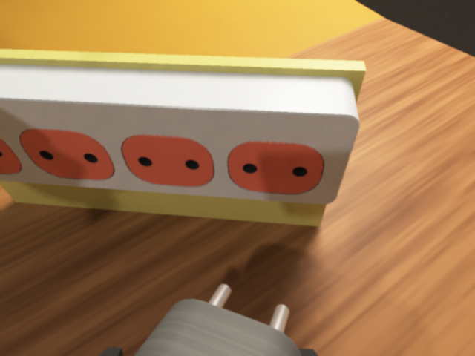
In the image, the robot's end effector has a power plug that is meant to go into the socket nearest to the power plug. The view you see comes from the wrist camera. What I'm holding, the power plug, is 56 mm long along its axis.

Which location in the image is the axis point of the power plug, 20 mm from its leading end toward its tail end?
(231, 346)
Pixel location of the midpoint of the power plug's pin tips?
(253, 299)
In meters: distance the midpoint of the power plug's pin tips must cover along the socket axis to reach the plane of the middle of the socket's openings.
0.047 m
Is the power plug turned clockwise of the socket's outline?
Yes.
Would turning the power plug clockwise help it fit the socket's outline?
No.
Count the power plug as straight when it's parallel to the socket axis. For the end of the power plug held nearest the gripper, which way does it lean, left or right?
left
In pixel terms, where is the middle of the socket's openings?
(274, 170)
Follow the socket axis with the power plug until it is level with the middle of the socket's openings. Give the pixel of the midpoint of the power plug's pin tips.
(262, 184)
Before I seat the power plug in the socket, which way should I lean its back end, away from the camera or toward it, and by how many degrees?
Away from the camera, by 30 degrees.
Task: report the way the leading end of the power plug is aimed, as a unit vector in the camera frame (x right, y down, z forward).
[0.33, -0.30, 0.89]
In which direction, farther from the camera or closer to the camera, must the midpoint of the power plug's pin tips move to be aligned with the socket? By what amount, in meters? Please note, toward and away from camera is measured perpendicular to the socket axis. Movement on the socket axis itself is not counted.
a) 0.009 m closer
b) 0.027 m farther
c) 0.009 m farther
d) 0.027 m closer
a
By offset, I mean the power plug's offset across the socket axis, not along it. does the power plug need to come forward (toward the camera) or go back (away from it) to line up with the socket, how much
forward, 9 mm
